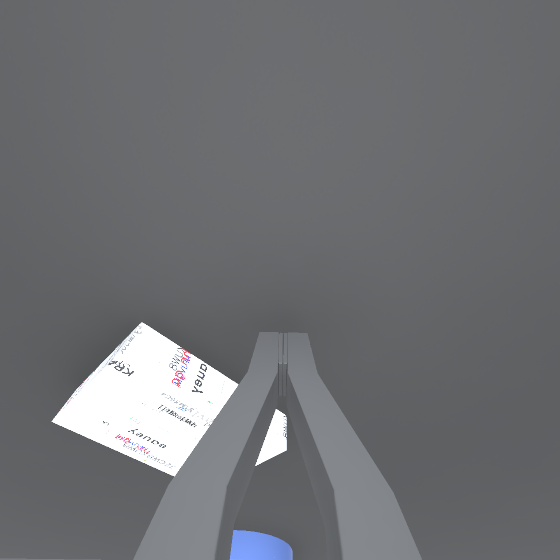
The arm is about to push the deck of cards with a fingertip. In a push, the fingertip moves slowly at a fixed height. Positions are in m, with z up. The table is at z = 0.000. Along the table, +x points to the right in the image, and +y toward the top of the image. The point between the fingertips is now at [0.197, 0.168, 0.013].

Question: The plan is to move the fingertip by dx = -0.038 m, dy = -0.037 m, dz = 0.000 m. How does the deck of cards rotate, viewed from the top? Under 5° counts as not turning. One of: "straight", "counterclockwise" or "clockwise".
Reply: straight

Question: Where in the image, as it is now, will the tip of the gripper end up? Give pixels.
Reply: [197, 408]

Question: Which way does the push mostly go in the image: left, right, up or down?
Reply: left

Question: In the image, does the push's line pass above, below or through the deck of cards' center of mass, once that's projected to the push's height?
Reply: Through it

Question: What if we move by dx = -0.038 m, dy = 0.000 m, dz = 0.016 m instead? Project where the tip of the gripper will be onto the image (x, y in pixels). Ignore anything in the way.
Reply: [165, 382]

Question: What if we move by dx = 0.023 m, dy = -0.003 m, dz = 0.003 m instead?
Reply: [346, 361]

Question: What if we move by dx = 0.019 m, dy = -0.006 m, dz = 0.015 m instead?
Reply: [339, 396]

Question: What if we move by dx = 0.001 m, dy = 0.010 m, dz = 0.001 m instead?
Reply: [285, 330]
